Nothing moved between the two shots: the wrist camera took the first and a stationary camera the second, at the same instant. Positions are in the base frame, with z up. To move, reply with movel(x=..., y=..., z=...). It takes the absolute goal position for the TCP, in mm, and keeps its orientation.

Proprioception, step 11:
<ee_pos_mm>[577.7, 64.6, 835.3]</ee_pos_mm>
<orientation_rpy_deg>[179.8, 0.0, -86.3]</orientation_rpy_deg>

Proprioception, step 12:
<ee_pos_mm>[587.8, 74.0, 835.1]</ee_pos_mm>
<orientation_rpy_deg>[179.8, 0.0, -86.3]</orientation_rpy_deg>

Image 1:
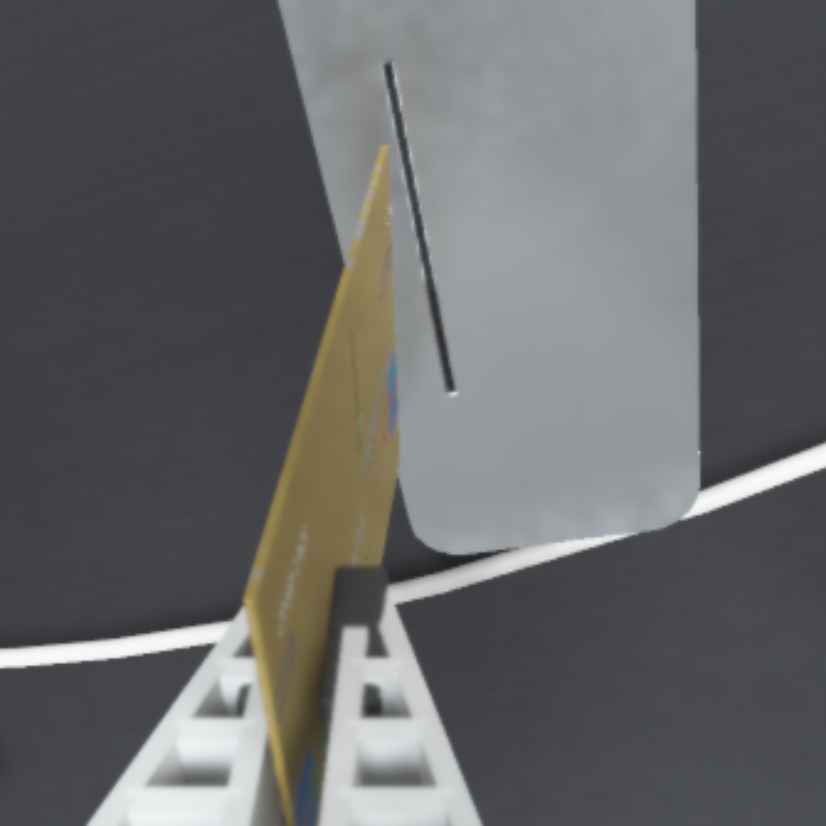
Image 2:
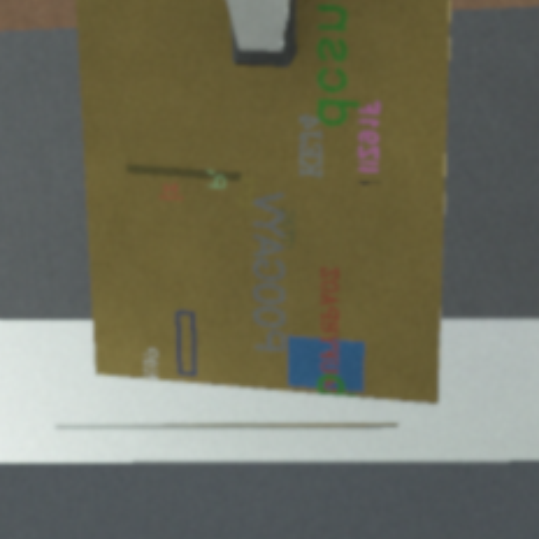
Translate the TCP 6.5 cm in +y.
movel(x=587.8, y=139.0, z=835.1)
